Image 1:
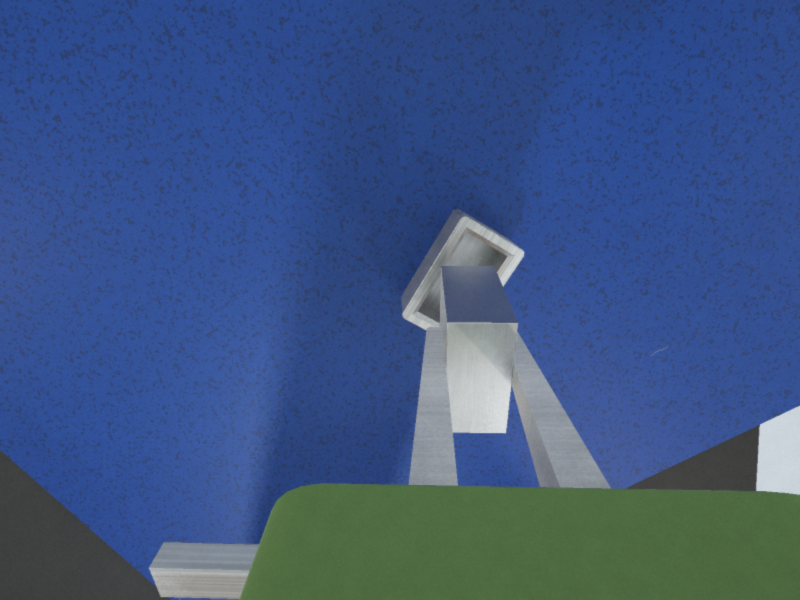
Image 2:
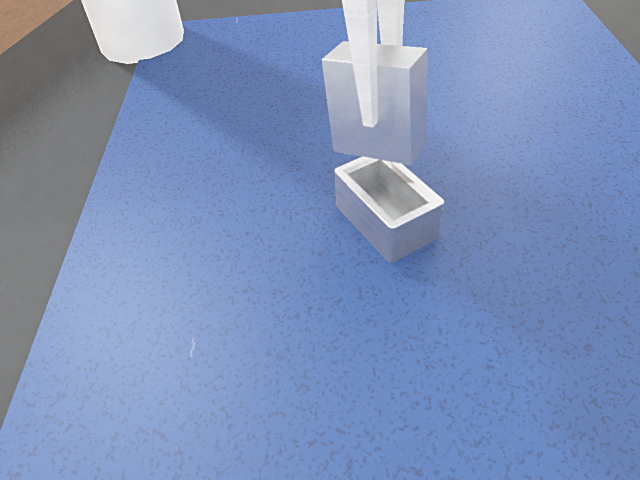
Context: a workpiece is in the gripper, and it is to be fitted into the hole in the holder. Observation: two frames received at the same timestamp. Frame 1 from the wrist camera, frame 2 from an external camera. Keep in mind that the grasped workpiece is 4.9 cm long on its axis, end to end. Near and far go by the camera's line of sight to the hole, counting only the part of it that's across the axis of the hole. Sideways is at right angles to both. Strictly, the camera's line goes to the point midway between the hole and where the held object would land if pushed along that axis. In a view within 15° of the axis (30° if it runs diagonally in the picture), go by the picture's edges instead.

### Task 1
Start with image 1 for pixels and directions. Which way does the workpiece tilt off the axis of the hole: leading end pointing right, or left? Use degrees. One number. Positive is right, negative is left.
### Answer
6
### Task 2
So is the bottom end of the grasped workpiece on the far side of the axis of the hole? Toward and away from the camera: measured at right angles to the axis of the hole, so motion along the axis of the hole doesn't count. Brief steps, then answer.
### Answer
Image 1: leading end at (465, 313), hole at (462, 285)
Image 2: leading end at (379, 147), hole at (387, 184)
Let g be the gap along the axis, d the offset away from image 1's camera, and s the offset to the right in image 1
s ≈ -4.1 mm
In image 1 it looks 10.8 mm out along the axis: 0.33 g + 0.94 d + 0.03 s = 10.8
In image 2 it looks 18.7 mm out along the axis: 0.75 g - 0.04 d - 0.66 s = 18.7
Solving: g = 21.5 mm, d = 4.1 mm
=> Yes
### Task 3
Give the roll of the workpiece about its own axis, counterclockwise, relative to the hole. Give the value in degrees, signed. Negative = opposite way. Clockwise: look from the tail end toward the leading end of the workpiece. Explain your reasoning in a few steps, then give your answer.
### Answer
Across its leading end, its midline runs from (439, 313) to (490, 313)
Matched to the hole, that would run from (443, 301) to (486, 324)
So it's rolled about 31° counterclockwise
=> 31
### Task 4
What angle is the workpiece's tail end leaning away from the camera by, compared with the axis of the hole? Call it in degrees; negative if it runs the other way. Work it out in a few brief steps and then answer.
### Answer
If it were straight, the workpiece would be seen about 22° from end-on
It's seen about 27° from end-on
Its tail end leans 27 - 22 = 5° away from the camera, so its leading end points towards the camera
=> 5
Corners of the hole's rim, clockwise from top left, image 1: (467, 232), (508, 257), (457, 334), (417, 312)
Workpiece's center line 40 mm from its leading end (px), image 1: (475, 366)
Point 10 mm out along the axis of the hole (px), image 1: (465, 292)
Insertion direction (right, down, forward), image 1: [-0.03, -0.33, 0.94]
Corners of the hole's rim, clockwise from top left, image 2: (347, 171), (380, 156), (429, 199), (394, 216)
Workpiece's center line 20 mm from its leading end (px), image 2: (377, 111)
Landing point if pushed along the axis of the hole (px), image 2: (378, 179)
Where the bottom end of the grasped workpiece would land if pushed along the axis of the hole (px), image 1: (457, 297)
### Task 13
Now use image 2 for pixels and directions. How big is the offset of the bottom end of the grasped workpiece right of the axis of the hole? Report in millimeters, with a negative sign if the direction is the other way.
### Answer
-4.4
